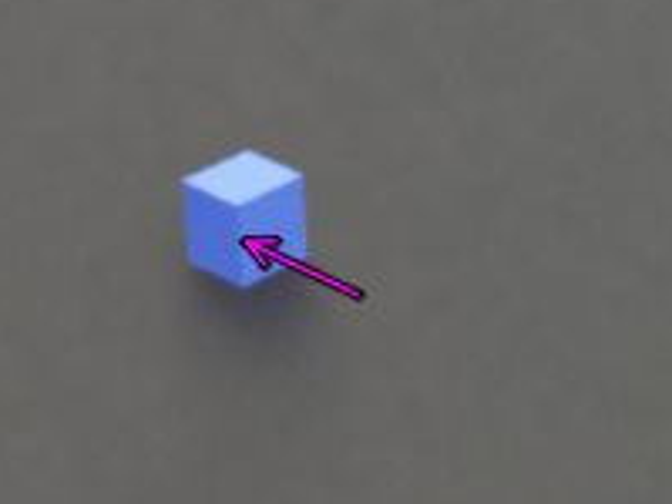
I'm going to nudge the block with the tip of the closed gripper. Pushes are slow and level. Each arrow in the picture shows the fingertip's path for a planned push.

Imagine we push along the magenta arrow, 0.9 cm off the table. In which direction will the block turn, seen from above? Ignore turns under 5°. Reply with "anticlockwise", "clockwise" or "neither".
clockwise
